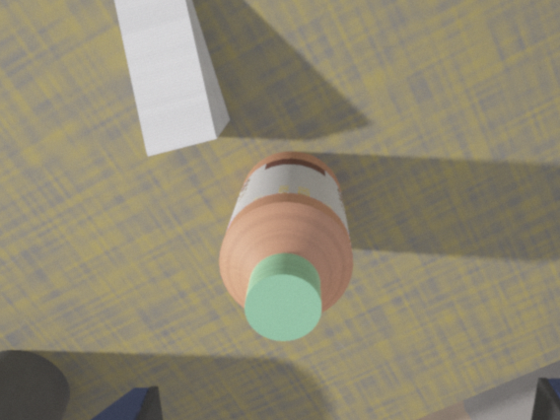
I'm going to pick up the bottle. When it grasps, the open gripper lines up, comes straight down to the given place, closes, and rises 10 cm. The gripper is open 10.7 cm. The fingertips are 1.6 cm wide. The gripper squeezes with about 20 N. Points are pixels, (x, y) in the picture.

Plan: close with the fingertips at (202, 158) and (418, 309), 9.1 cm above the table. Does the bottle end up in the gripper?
No.
